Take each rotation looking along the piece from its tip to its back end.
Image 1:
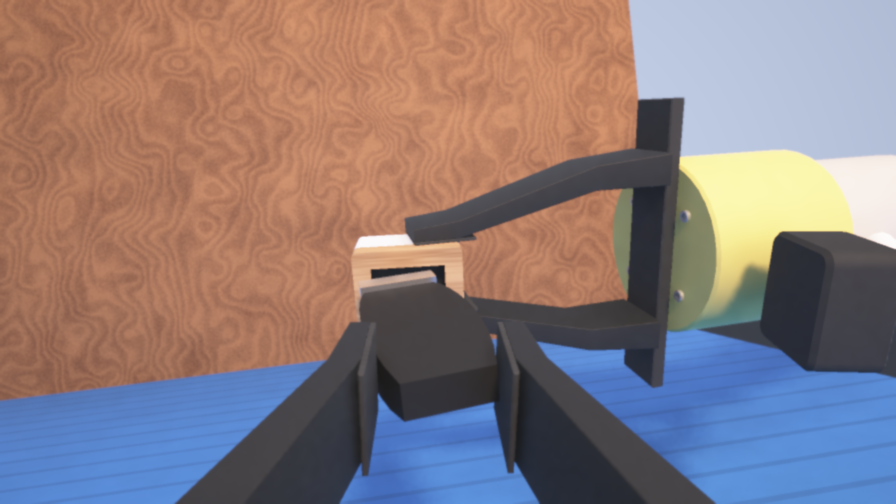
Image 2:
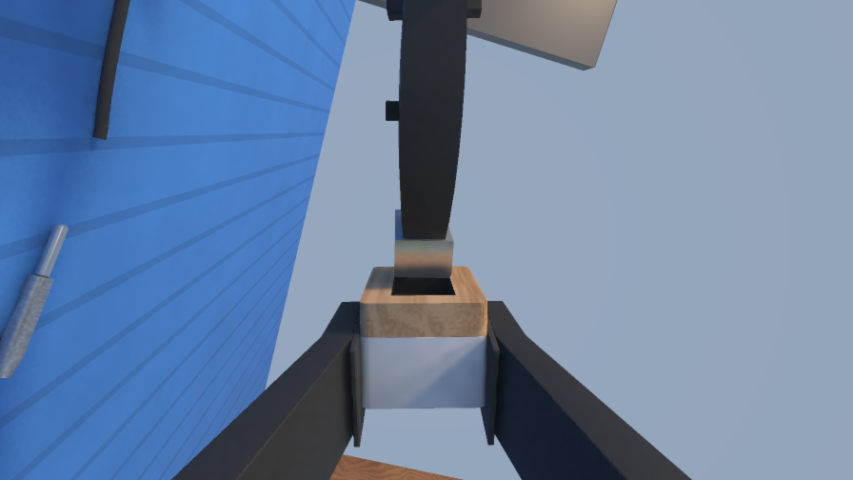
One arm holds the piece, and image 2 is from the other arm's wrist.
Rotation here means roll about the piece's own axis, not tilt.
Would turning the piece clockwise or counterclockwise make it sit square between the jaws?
Counterclockwise
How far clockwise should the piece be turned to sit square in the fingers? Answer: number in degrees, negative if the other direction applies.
-5.6
